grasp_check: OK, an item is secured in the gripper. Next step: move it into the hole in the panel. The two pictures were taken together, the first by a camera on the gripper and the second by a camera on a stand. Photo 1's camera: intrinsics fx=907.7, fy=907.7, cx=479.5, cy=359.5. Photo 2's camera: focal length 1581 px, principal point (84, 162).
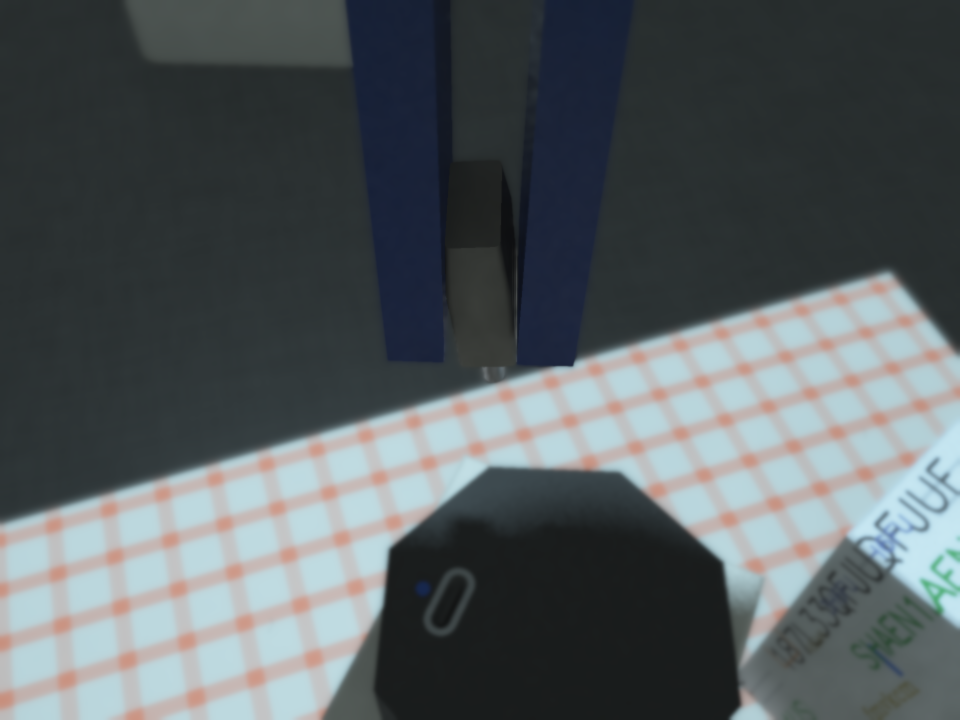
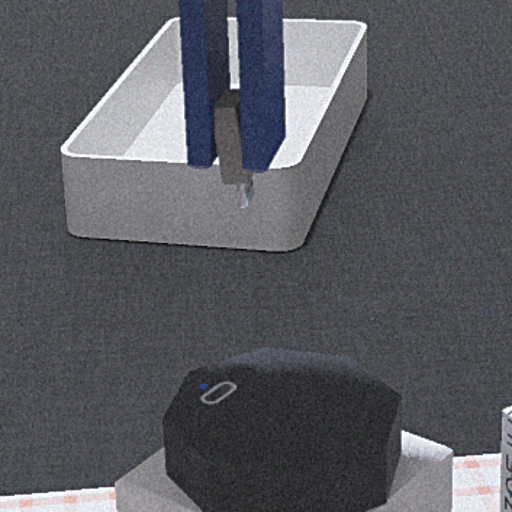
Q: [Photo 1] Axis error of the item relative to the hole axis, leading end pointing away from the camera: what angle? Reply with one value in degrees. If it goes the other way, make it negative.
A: 3
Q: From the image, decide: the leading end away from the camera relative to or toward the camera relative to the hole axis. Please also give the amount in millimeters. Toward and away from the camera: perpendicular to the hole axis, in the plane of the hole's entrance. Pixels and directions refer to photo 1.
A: Away, 12 mm
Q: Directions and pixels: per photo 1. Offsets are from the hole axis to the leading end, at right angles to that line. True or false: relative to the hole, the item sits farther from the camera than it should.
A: True
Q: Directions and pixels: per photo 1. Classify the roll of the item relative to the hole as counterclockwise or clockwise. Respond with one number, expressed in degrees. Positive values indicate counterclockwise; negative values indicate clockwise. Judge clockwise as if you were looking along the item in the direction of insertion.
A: 23
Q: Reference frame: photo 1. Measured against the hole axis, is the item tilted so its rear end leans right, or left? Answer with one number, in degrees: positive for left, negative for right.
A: 6
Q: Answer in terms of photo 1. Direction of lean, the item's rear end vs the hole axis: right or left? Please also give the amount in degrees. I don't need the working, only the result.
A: Left, 6°
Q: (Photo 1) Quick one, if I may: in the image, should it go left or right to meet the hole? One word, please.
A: left
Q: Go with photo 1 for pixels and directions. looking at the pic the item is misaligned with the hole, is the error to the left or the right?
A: to the right
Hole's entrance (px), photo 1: (449, 601)
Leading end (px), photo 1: (494, 353)
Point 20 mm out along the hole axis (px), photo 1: (447, 542)
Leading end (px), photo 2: (246, 199)
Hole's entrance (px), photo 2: (218, 392)
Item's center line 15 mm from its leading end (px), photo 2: (236, 139)
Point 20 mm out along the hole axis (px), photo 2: (214, 316)
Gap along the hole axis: 44 mm
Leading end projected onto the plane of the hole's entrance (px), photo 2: (253, 367)
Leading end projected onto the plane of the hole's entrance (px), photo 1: (487, 522)
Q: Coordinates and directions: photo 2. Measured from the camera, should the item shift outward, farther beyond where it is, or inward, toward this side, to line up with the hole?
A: Inward
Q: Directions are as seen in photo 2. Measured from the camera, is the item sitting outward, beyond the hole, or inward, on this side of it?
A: Outward
